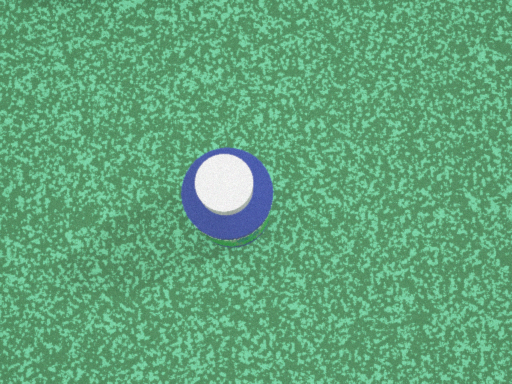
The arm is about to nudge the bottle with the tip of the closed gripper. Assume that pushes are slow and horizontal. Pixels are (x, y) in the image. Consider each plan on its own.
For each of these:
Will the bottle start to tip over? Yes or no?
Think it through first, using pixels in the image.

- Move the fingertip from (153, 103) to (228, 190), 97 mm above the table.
Center of mass: (229, 200)
The push is 97 mm up, and the edge of the base is 25 mm past the center of mass.
Tipping takes table friction over about 0.3, and most tables have more.
Answer: Yes

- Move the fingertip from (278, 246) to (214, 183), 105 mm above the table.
Center of mass: (229, 200)
The push is 105 mm up, and the edge of the base is 25 mm past the center of mass.
Tipping takes table friction over about 0.2, and most tables have more.
Answer: Yes
